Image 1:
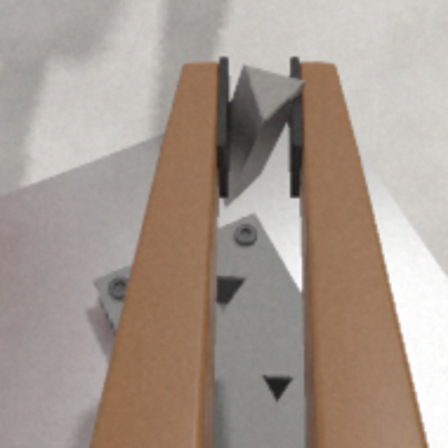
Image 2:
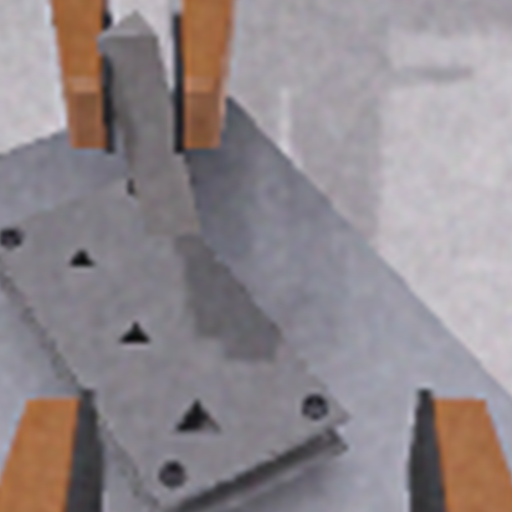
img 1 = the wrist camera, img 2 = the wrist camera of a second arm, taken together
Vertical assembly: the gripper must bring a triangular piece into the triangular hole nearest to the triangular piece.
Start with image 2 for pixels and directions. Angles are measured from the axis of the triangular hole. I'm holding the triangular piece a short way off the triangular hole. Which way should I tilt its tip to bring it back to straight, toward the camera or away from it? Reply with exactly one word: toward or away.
away

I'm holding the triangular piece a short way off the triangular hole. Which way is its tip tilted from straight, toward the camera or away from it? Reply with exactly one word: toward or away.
toward

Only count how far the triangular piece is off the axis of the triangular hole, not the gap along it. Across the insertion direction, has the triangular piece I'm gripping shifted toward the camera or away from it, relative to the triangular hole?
It has shifted away from the camera.

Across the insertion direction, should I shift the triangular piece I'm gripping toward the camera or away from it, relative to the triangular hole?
I should shift it toward the camera.

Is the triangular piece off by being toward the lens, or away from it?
Away from the lens, 2 mm.

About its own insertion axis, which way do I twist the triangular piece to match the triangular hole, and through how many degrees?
Counterclockwise, through 8.4 degrees.

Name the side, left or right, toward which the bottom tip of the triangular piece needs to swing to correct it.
left

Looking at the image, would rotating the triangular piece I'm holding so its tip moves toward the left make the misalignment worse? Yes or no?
No
